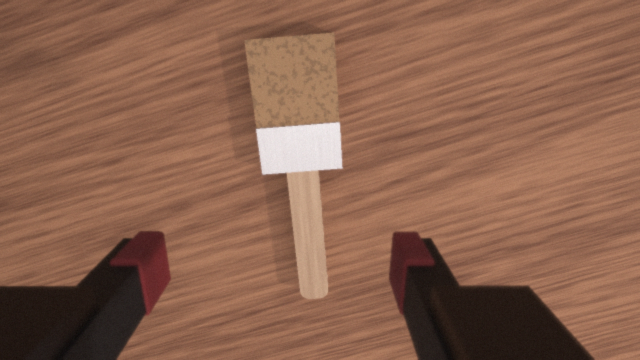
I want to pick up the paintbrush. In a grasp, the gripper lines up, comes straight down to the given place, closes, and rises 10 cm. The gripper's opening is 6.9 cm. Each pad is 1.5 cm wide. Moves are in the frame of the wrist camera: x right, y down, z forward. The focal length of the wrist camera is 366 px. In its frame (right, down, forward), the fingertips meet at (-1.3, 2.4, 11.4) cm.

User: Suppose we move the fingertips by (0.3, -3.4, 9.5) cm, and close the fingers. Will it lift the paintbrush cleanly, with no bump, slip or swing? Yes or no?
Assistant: Yes
